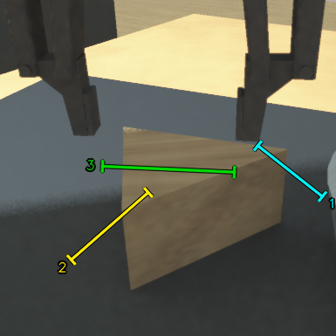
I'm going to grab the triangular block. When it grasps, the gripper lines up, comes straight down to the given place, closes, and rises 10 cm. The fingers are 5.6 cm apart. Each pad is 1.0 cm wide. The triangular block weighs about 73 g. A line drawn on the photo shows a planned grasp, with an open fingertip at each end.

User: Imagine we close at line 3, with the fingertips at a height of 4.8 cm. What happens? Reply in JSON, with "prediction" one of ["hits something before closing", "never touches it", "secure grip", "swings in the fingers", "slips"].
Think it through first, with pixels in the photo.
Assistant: Open fingertips: [102, 166] and [234, 172]
Way in: clear.
Between the pads: nothing. They close 0.5 cm short of it.
Answer: {"prediction": "never touches it"}
